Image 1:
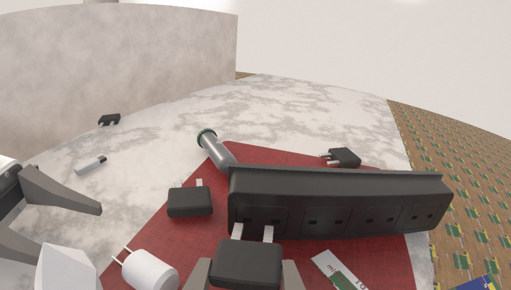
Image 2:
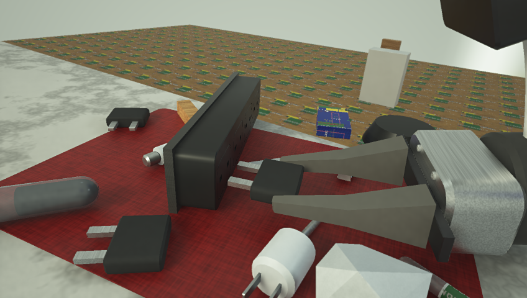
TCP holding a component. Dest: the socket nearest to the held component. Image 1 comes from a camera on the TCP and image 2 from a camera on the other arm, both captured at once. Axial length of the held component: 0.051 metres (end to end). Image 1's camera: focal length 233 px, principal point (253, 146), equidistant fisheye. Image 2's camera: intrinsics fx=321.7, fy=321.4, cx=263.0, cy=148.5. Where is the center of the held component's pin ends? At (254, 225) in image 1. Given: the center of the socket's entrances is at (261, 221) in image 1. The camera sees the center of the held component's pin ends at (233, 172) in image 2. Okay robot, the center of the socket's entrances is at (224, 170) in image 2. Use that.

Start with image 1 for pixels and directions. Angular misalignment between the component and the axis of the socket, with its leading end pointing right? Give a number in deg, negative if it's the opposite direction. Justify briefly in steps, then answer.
Leading end at (254, 225)
50 mm back along its center line: (243, 285)
If it were straight, that would be at (252, 285)
The difference has a component of 9.1 px left
At about 1.72 px/mm, that's 9.1 / 1.72 = 5.3 mm
Its back end leans asin(5.3 / 50) = 6° that way, so its leading end points right
Final answer: 6

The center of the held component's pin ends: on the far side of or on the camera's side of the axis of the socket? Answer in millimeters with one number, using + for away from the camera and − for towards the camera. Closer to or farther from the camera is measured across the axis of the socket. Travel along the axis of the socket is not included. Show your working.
Image 1: leading end at (254, 225), socket at (261, 221)
Image 2: leading end at (233, 172), socket at (224, 170)
Let g be the gap along the axis, d the offset away from image 1's camera, and s the offset to the right in image 1
s ≈ -5.5 mm
In image 1 it looks 3.4 mm out along the axis: 0.71 g + 0.71 d + 0.02 s = 3.4
In image 2 it looks 6.9 mm out along the axis: 0.98 g + 0.12 d + 0.17 s = 6.9
Solving: g = 8.4 mm, d = -3.5 mm
Final answer: -3.5

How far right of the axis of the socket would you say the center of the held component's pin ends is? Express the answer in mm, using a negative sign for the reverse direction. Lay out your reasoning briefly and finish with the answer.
Leading end at (254, 225), socket at (261, 221)
Gap along the axis ≈ 8.4 mm
Pushed straight in, it lands at (254, 217)
Its miss has a component of 7.2 px left
Scale that way ≈ 1.32 px/mm
Offset = 7.2 / 1.32 = 5.5 mm
Final answer: -5.5

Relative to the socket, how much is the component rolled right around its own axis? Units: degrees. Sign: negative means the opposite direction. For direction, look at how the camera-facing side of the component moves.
-3

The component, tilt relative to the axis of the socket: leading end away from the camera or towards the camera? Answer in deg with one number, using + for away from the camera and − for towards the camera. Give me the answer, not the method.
-1
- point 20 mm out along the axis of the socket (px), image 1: (261, 240)
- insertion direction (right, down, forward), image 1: [0.02, -0.45, 0.89]
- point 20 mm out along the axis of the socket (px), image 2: (249, 174)
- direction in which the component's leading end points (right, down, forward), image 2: [-0.97, -0.18, 0.17]
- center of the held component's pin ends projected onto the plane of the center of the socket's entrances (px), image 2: (222, 171)

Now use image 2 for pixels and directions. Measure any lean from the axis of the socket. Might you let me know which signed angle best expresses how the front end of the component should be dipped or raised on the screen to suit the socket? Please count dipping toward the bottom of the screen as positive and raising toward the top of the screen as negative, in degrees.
+4°
